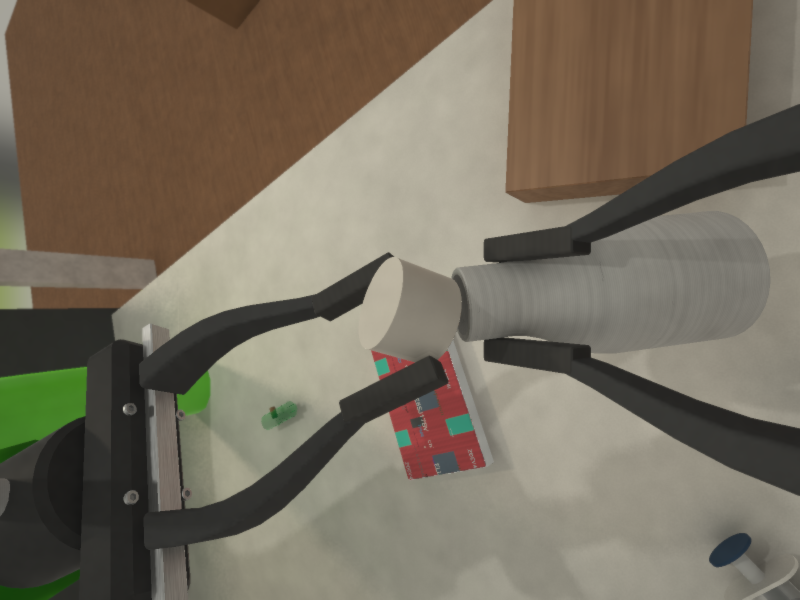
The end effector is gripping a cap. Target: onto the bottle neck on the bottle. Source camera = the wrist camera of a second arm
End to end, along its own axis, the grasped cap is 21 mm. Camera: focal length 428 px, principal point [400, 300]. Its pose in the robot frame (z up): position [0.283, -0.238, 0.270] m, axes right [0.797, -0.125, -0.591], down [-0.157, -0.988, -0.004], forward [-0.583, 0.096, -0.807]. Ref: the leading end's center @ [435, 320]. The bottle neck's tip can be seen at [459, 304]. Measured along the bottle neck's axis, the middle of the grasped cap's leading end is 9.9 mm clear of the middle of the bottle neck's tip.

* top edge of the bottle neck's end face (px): [455, 269]
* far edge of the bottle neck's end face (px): [451, 306]
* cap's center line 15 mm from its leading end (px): [396, 308]
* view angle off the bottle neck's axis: 76°
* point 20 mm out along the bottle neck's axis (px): [403, 311]
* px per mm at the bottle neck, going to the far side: 0.7
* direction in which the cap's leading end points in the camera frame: [0.87, 0.29, 0.40]
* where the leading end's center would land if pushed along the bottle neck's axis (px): [463, 317]
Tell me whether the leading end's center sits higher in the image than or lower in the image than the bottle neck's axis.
lower
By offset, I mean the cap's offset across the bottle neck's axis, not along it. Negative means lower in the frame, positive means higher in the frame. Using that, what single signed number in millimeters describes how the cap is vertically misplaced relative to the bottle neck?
-4.4 mm
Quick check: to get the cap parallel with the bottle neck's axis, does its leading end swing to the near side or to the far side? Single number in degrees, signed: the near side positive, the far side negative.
20
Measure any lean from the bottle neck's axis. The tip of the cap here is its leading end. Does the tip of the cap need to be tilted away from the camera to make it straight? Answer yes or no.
no
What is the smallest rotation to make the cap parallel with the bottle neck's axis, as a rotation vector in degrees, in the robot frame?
[14, -20, 16]
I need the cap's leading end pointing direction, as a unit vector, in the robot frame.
[0.42, -0.36, -0.84]
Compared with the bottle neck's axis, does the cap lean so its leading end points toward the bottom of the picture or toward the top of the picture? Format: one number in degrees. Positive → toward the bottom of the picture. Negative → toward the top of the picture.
22
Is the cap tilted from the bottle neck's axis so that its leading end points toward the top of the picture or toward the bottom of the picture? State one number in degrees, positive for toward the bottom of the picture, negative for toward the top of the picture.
22
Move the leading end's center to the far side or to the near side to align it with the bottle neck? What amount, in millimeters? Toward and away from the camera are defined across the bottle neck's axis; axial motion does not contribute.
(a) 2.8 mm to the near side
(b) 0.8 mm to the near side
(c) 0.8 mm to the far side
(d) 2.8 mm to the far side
d
